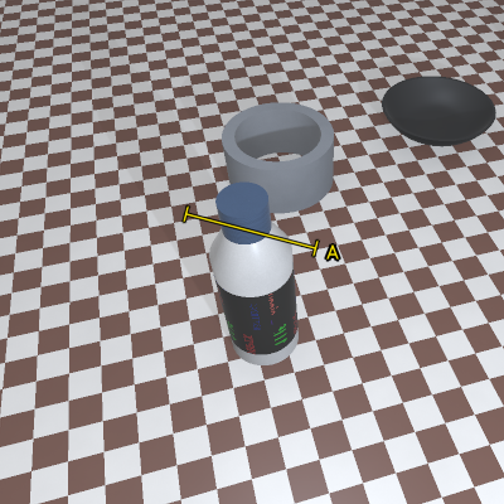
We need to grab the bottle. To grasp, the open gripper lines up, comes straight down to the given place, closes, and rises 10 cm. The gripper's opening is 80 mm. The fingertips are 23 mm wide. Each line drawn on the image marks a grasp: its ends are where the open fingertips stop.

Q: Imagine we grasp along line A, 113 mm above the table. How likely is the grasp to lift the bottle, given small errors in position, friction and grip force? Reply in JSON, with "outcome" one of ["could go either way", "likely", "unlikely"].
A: {"outcome": "likely"}
